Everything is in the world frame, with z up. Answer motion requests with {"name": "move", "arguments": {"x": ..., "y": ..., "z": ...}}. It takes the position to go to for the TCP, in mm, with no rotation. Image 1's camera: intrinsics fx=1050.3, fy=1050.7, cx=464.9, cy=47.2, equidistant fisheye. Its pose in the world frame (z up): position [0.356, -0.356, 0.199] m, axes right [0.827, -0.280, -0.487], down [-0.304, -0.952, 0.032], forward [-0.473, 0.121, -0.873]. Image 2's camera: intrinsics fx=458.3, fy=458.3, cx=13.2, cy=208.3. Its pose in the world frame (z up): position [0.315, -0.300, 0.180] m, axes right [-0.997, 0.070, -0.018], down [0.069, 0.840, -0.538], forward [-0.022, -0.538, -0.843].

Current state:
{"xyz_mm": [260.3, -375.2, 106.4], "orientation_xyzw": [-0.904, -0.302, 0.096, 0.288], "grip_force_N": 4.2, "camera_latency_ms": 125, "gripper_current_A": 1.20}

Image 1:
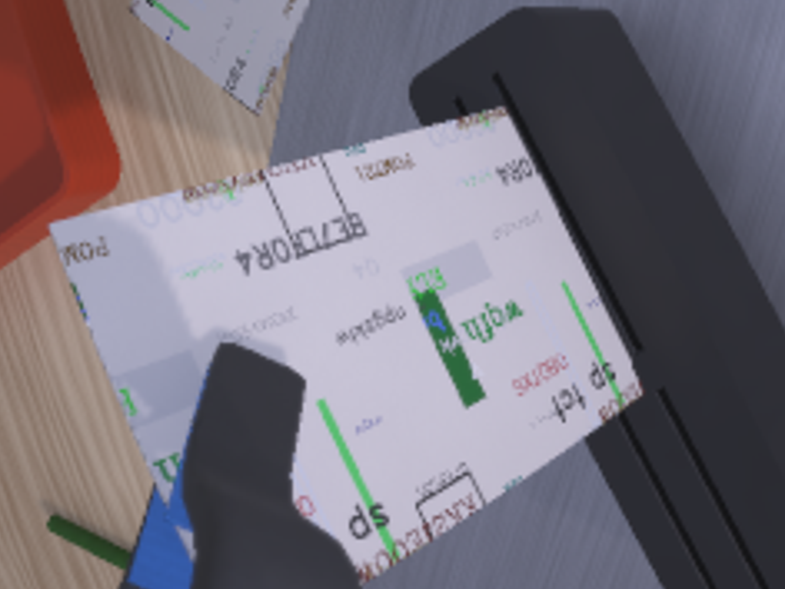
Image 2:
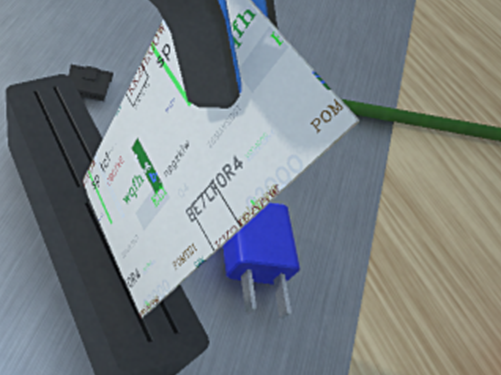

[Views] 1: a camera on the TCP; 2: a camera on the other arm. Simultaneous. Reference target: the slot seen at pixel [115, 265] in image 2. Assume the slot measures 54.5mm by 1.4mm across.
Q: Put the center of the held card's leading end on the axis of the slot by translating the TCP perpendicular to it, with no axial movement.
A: {"name": "move", "arguments": {"x": 258.7, "y": -368.9, "z": 106.4}}
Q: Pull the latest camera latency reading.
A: 125 ms
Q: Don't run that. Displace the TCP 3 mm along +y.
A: {"name": "move", "arguments": {"x": 260.3, "y": -372.2, "z": 106.4}}
